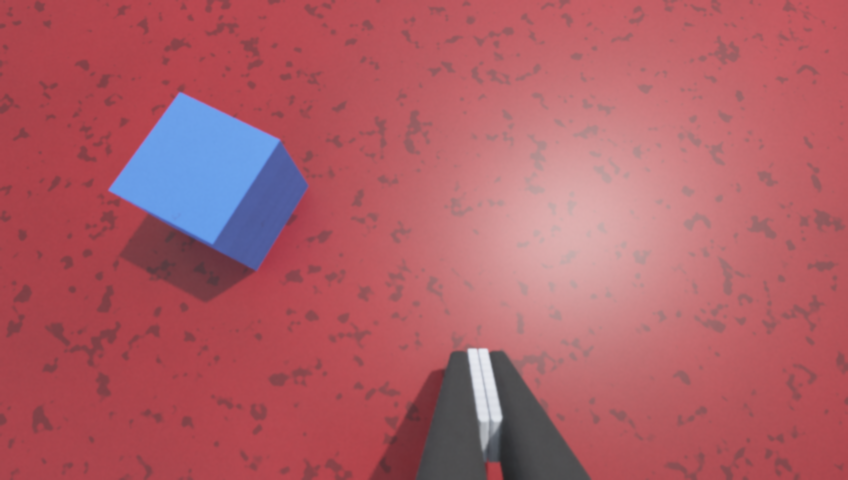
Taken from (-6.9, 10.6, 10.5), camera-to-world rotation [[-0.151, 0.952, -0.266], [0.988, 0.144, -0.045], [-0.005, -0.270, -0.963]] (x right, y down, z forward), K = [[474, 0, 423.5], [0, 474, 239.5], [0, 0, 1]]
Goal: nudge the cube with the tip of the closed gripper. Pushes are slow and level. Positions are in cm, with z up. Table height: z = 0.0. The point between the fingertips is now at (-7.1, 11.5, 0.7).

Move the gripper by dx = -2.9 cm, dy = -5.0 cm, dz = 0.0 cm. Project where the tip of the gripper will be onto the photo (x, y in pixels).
(266, 196)

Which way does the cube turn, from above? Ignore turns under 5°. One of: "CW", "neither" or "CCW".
CCW
